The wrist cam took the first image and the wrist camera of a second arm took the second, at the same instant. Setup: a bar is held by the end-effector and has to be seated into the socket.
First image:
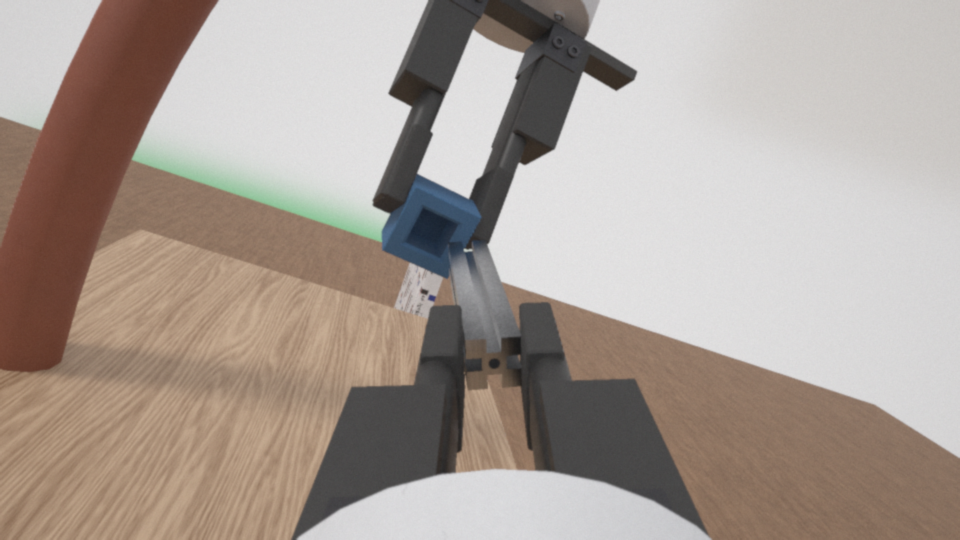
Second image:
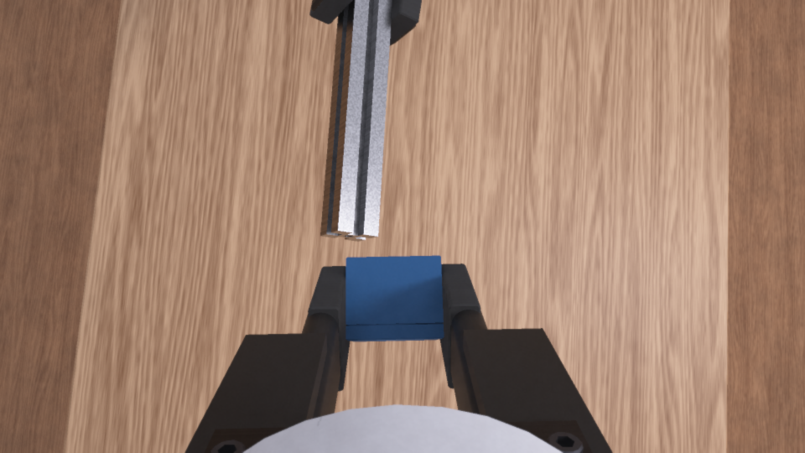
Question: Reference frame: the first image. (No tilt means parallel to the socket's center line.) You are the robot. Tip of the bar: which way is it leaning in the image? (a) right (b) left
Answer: a
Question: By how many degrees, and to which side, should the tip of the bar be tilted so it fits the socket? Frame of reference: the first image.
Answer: 2.0° to the left
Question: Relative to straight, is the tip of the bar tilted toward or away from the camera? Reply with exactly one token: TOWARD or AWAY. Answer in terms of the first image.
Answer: AWAY
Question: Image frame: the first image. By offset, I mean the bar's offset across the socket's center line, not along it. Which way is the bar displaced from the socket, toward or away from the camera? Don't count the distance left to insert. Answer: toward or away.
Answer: away
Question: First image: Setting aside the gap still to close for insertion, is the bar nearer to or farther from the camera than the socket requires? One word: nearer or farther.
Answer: farther
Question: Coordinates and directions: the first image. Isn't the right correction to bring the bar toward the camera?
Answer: Yes
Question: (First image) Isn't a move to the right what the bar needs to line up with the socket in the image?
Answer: No
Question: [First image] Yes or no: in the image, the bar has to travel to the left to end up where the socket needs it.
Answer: Yes
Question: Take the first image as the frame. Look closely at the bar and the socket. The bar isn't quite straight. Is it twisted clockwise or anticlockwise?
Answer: anticlockwise
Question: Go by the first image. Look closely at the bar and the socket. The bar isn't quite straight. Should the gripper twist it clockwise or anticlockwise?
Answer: clockwise
